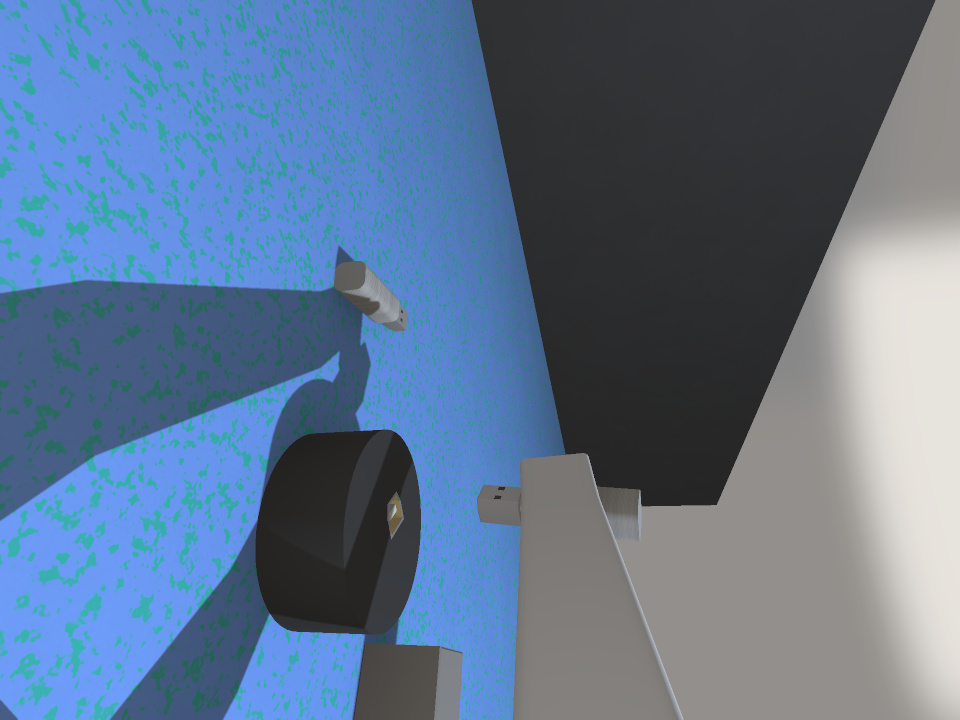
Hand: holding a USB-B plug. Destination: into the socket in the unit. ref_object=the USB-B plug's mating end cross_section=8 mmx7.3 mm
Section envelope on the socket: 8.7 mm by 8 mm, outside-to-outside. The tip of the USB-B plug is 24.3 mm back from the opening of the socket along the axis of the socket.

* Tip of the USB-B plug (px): (482, 501)
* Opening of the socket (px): (394, 513)
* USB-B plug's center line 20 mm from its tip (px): (553, 507)
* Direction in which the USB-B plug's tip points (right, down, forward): [-0.93, 0.02, 0.36]
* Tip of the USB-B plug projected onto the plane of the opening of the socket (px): (399, 503)
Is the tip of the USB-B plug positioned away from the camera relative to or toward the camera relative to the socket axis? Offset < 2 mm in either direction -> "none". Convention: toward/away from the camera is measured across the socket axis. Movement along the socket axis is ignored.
Away
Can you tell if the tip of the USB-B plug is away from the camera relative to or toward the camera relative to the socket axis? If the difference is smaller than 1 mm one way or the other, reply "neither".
Away
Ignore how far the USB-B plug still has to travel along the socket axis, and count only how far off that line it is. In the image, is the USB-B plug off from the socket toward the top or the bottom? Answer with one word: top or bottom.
top
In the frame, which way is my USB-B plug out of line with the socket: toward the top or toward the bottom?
top
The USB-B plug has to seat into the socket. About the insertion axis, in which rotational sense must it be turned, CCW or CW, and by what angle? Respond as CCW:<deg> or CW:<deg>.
CW:12
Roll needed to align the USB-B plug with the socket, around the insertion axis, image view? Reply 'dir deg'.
cw 12
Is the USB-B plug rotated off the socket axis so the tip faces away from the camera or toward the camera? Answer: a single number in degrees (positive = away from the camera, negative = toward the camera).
+8
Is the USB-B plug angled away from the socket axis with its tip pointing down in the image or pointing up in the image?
Up
